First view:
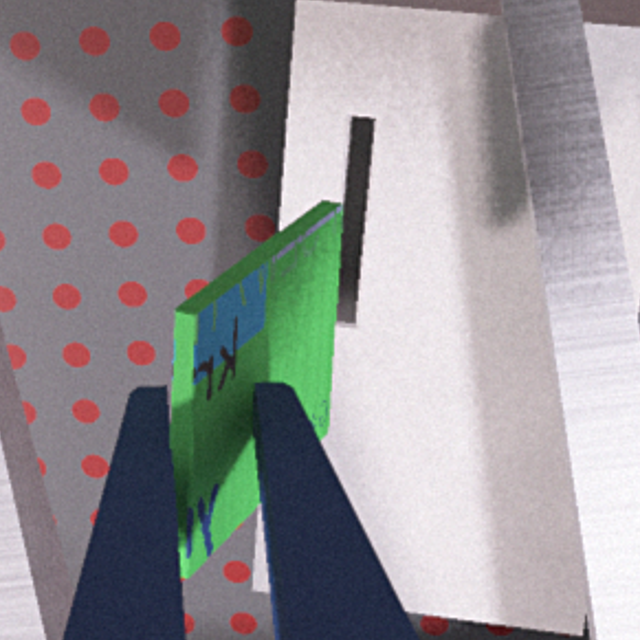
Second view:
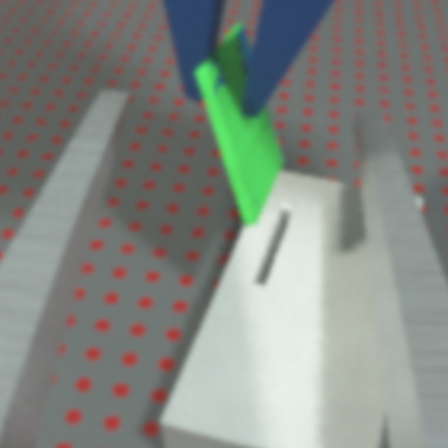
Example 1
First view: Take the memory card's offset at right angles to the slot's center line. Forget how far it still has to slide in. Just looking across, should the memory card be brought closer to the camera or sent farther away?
closer
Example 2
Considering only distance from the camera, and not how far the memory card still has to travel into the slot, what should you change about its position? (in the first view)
Move it closer to the camera
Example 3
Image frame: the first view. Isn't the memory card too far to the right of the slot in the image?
No
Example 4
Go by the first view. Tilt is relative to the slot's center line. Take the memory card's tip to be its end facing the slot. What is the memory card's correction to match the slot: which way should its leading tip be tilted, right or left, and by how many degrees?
Left, 19.0 degrees
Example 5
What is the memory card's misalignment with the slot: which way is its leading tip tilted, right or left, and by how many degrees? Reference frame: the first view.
Right, 19.0 degrees
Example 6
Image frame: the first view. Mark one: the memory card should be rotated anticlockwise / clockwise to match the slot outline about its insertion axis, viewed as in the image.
clockwise
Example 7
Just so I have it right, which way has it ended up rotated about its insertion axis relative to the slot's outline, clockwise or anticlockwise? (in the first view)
Anticlockwise
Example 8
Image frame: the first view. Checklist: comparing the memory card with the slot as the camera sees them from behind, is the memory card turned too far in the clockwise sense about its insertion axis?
No
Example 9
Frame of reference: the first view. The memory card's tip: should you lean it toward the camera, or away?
toward
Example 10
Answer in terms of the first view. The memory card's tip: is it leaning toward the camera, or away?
away
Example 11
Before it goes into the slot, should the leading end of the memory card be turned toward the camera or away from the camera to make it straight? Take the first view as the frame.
toward
